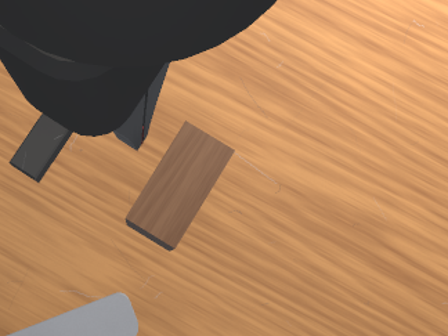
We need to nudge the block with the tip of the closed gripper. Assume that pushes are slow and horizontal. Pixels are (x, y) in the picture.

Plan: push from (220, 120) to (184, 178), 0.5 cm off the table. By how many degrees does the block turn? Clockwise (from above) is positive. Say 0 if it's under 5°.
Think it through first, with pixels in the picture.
In the picture, it goes mostly down.
The center of mass is at (176, 190). Projected to the push's height, it's at (174, 195).
The push's line passes through the center of mass.
Pushing down, through the center of mass, slides it with almost no turn.
Answer: 0
